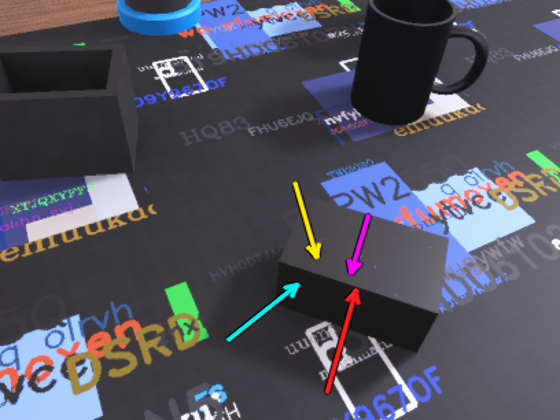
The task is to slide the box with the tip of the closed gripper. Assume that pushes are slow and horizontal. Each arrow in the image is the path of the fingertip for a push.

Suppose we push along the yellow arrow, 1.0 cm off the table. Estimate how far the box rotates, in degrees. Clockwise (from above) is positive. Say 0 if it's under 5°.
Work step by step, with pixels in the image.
The push goes from [295, 183] to [316, 256].
In the image, it goes mostly down.
The center of mass is at [360, 271]. Projected to the push's height, it's at [356, 283].
The push's line passes left of the center of mass.
Pushing down, left of the center of mass, turns it counterclockwise.
Answer: -17
